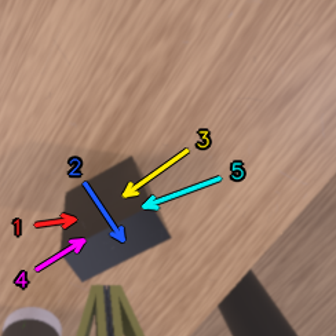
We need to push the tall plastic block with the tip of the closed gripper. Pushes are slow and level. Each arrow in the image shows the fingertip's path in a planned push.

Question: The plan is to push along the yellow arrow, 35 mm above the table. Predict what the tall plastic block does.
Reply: It slides along with almost no turn.

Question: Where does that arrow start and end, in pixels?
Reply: From (187, 150) to (124, 195)
